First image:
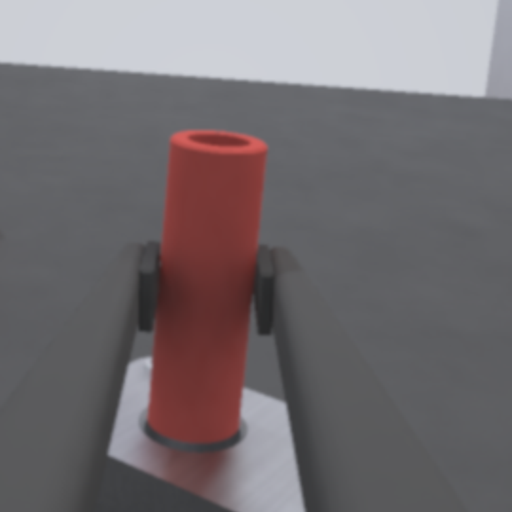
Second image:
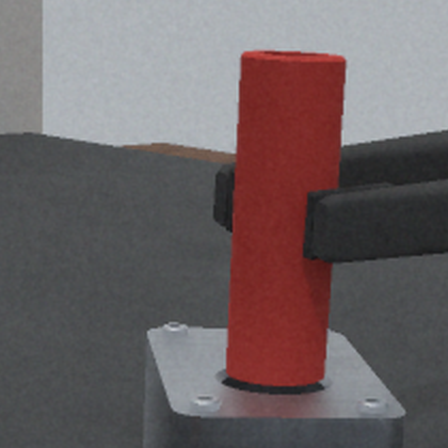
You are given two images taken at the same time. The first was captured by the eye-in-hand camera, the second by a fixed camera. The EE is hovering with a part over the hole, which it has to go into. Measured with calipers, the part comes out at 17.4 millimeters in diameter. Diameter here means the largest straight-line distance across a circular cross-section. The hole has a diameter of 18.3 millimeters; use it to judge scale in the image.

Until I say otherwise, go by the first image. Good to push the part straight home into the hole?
Yes. It's lined up and straight, so slide it straight in.

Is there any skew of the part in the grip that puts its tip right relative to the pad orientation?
no
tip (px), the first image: [193, 419]
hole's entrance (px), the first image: [193, 423]
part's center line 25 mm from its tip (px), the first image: [205, 292]
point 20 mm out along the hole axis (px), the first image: [202, 323]
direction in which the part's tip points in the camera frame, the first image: [-0.09, 0.98, 0.17]
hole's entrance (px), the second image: [273, 379]
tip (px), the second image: [275, 373]
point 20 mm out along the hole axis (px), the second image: [280, 265]
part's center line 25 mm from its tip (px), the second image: [283, 229]
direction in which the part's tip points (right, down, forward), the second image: [-0.04, 0.94, 0.35]
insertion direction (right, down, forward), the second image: [-0.04, 0.94, 0.35]
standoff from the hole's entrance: 1.1 mm
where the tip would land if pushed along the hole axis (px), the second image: [274, 379]
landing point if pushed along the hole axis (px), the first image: [192, 424]
